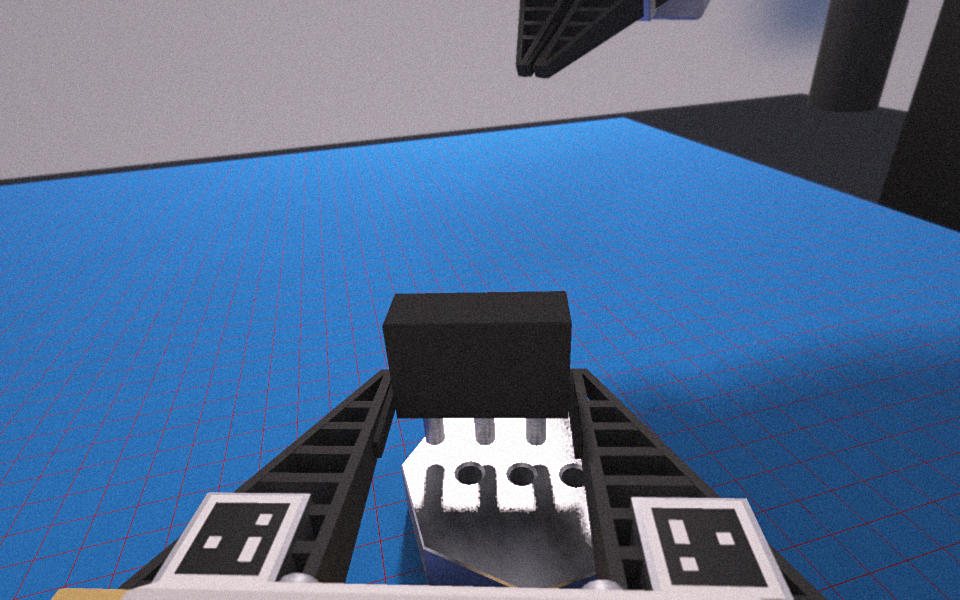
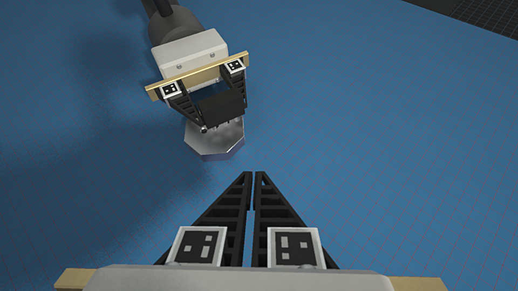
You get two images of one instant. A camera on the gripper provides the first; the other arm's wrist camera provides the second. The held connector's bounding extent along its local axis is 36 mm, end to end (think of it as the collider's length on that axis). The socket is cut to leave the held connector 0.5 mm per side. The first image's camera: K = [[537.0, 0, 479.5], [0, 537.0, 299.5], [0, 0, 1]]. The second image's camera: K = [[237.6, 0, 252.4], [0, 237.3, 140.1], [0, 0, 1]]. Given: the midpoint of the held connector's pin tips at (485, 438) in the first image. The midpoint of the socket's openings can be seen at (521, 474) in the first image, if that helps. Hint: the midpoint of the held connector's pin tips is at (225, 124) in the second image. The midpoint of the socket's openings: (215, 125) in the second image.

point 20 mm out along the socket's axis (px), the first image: (520, 406)
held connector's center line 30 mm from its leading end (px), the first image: (479, 332)
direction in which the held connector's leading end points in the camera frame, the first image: [0.05, 0.87, 0.49]
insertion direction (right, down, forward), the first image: [0.05, 0.87, 0.49]
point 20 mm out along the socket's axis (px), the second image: (211, 112)
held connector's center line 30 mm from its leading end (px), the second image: (221, 103)
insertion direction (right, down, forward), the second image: [0.03, 0.54, 0.84]
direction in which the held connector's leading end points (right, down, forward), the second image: [0.03, 0.54, 0.84]
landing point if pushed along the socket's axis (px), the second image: (226, 127)
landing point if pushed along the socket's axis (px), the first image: (486, 452)
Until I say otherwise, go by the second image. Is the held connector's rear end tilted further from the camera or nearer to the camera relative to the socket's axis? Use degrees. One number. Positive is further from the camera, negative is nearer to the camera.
0.3
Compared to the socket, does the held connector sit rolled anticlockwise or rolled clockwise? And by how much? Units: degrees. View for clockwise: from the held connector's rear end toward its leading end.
anticlockwise, 1.0°
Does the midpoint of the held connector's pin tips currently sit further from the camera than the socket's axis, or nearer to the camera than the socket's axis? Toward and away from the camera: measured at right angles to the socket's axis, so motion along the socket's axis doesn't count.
nearer
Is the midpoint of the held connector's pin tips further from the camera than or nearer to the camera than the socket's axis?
nearer
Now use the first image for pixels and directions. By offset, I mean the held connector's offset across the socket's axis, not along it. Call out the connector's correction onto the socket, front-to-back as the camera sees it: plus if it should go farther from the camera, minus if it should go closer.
-7 mm
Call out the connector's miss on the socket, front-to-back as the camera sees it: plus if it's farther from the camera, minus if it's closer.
+7 mm
